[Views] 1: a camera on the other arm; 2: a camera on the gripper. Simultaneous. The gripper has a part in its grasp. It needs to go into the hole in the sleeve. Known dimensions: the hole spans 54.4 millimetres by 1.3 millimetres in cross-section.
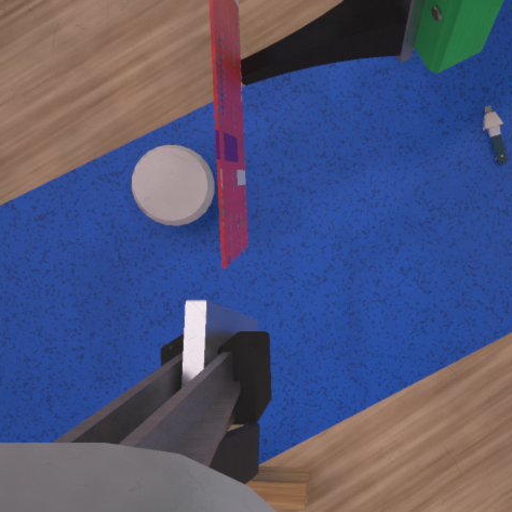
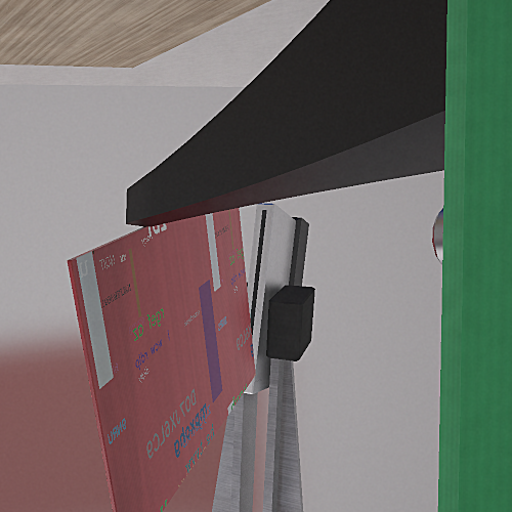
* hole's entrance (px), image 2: [254, 299]
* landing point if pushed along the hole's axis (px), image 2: [260, 288]
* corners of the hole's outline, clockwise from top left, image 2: [262, 213], [266, 213], [247, 383], [242, 383]
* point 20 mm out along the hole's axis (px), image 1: [229, 246]
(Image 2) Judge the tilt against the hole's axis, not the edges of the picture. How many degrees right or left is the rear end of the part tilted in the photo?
2° left.
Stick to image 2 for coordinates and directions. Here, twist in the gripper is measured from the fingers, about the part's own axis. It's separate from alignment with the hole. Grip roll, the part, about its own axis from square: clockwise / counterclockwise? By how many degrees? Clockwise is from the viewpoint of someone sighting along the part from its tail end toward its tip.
1° counterclockwise
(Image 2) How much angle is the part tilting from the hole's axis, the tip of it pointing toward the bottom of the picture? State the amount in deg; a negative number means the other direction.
-18
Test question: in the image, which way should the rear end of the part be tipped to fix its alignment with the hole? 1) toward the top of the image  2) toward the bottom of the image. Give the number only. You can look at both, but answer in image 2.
1
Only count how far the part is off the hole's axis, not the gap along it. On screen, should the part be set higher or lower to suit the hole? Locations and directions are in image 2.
lower
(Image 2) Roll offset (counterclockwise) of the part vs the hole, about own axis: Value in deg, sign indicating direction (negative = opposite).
7
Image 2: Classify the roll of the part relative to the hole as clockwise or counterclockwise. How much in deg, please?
7° counterclockwise
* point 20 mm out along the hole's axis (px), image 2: [236, 296]
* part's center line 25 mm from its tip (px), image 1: [233, 175]
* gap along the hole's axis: 17.6 mm
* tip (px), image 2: [245, 285]
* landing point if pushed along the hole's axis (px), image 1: [234, 311]
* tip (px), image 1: [236, 256]
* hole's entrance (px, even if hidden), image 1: [227, 310]
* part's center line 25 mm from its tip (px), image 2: [217, 311]
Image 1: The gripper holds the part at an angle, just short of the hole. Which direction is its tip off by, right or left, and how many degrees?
Right, 4 degrees
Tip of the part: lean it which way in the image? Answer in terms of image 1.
Left
